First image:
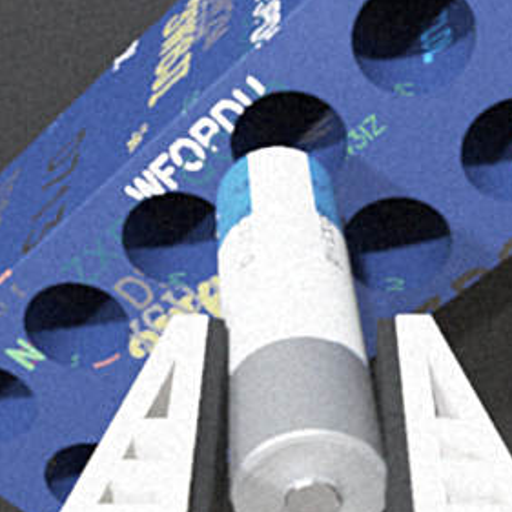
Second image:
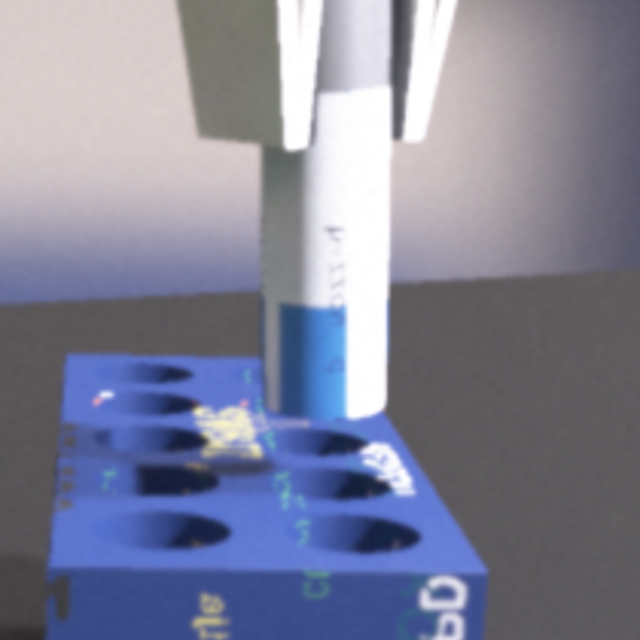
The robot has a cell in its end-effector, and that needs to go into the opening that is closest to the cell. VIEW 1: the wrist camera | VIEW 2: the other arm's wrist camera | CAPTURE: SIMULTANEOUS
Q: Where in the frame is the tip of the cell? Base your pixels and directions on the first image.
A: (276, 201)
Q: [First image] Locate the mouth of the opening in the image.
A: (289, 144)
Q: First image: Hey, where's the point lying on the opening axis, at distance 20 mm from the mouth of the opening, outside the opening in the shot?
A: (287, 210)
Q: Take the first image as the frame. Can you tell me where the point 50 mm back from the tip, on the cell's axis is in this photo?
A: (301, 409)
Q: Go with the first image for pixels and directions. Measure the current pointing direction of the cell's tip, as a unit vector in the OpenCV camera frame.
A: [-0.08, -0.63, 0.78]
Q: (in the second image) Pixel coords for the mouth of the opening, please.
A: (330, 483)
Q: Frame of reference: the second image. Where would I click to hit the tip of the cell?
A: (322, 403)
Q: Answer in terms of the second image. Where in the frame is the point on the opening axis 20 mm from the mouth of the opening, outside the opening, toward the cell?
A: (337, 351)
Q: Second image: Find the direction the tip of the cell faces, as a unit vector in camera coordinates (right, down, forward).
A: [0.01, 0.95, 0.30]
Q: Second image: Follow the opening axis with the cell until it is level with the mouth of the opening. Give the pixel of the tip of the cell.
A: (318, 476)
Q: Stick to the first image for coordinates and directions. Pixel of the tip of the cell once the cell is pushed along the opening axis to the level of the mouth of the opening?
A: (277, 164)
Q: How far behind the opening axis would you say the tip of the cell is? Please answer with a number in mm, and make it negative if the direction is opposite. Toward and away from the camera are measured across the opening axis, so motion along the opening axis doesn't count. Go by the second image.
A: 3.6
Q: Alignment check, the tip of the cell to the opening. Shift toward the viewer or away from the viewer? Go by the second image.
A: Toward
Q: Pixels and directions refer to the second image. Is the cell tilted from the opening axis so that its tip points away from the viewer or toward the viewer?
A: Away
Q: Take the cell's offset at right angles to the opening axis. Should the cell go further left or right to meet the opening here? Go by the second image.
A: right
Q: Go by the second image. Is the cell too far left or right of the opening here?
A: left
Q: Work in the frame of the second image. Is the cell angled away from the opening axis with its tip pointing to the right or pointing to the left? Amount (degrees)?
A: Right, 3 degrees
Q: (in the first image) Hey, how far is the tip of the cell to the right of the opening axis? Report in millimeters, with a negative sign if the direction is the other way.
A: -1.8
